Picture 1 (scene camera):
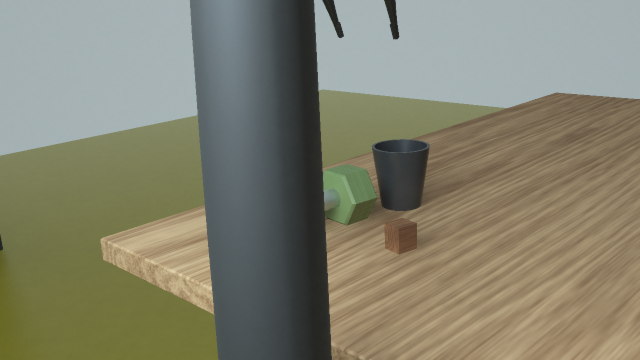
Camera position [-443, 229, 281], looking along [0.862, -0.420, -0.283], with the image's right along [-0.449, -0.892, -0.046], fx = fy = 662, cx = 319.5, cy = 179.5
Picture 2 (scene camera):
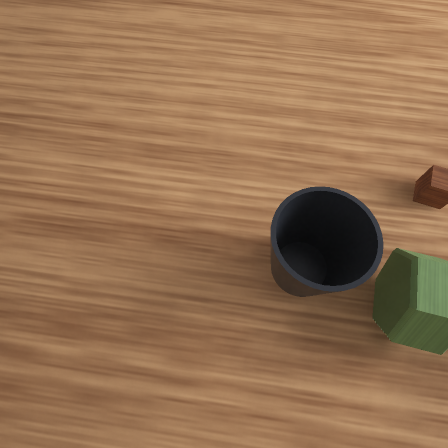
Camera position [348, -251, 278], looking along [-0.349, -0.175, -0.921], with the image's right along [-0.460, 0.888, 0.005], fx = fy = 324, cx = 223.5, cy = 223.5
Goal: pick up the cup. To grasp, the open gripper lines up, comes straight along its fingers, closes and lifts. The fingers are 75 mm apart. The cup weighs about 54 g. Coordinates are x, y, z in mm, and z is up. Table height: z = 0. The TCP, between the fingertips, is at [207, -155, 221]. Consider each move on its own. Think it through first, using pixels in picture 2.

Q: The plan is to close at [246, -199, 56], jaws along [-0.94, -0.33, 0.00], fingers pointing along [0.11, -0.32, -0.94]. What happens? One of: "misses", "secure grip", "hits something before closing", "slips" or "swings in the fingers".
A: Open fingertips: [353, 313] and [352, 212]
Their height above the table: 56 mm
Way in: clear.
The fingers overlap it by 26 mm from their tips.
They meet a corner or a slope.
That's too steep for friction to hold.
Answer: slips

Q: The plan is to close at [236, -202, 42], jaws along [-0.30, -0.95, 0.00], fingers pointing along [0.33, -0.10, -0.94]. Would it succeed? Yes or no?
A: Open fingertips: [308, 220] and [388, 287]
Their height above the table: 42 mm
Way in: a finger hits the cup at [332, 187].
Answer: No
